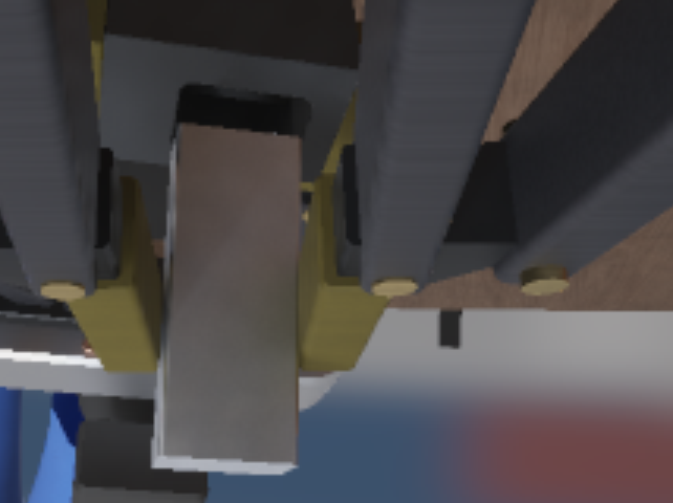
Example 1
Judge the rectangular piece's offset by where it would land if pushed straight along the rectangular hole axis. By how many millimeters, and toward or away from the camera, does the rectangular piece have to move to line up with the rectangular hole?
3 mm away from the camera.
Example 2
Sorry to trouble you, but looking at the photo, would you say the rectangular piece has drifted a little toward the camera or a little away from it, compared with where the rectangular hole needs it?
toward
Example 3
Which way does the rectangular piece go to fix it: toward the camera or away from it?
Away from the camera, 3 mm.
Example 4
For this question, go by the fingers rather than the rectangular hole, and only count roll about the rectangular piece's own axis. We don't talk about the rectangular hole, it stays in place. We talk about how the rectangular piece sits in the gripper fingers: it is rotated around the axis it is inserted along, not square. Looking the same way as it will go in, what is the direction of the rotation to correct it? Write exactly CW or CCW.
CCW
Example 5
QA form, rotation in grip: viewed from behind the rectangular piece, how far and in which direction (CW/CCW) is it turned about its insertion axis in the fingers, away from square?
10° CW
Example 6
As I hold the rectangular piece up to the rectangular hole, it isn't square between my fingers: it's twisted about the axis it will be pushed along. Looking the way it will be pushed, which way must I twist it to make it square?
Counterclockwise
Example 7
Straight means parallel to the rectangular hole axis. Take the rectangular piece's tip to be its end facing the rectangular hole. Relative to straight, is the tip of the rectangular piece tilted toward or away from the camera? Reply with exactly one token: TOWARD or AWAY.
TOWARD
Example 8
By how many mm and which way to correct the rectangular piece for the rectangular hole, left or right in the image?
1 mm right
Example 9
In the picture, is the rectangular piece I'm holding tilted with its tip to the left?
No
